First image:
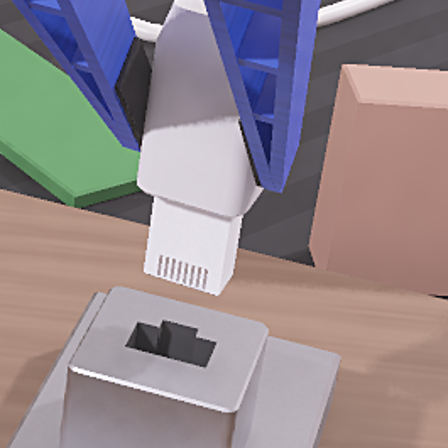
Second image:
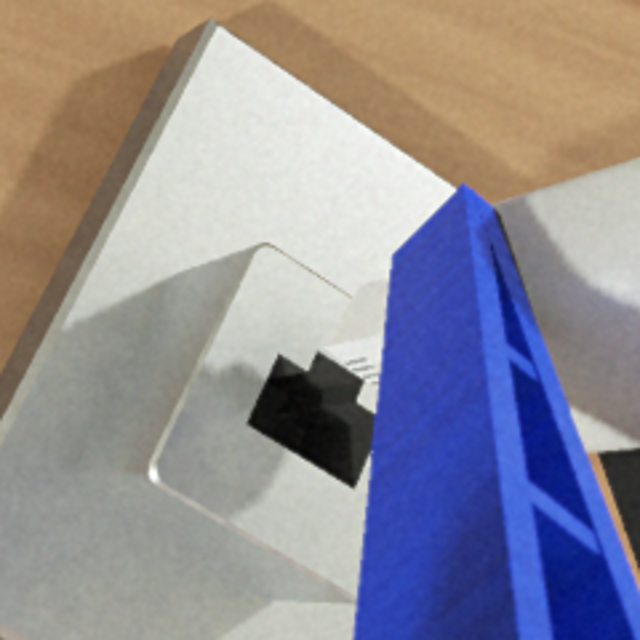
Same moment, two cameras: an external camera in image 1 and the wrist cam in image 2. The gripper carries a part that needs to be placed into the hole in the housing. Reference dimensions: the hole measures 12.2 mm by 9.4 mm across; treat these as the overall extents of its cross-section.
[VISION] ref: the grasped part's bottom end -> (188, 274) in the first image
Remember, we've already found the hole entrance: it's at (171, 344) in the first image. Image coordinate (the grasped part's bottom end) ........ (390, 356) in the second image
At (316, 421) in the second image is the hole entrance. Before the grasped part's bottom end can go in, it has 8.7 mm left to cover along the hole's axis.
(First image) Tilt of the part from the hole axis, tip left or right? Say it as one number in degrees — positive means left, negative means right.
0
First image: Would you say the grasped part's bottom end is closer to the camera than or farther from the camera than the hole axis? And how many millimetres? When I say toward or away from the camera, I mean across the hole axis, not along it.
Farther, 5.6 mm
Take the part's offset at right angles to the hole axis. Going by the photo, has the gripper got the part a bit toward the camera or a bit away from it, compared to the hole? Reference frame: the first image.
A bit away from the camera, 5.6 mm.
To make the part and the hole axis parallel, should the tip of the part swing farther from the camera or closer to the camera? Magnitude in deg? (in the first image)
0°
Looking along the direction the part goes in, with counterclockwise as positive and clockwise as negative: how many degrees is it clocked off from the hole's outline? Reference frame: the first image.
-6°
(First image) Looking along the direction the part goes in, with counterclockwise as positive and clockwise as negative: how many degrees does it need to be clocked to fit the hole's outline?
6°
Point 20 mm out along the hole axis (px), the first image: (189, 226)
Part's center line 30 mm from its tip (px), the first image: (216, 92)
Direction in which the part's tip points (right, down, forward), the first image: [-0.10, 0.90, 0.41]
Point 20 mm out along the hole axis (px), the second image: (439, 403)
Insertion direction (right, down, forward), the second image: [-0.45, 0.20, 0.87]
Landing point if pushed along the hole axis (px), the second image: (340, 366)
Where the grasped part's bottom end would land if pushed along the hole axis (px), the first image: (180, 324)
